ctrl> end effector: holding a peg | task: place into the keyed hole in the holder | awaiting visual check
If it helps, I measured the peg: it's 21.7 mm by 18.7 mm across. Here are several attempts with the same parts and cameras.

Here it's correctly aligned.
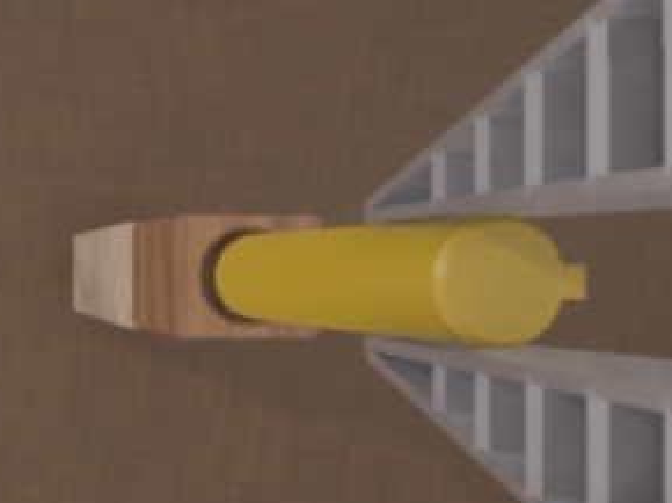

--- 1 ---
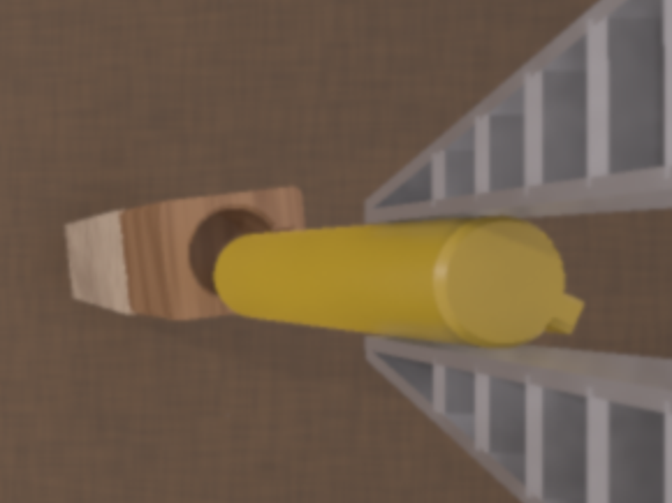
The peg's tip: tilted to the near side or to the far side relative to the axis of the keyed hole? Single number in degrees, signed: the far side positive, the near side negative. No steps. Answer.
0

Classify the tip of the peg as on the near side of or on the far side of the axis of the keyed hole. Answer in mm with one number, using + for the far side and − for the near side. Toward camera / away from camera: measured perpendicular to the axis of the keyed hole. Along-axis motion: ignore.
1
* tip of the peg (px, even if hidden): (253, 275)
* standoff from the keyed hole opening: 5 mm
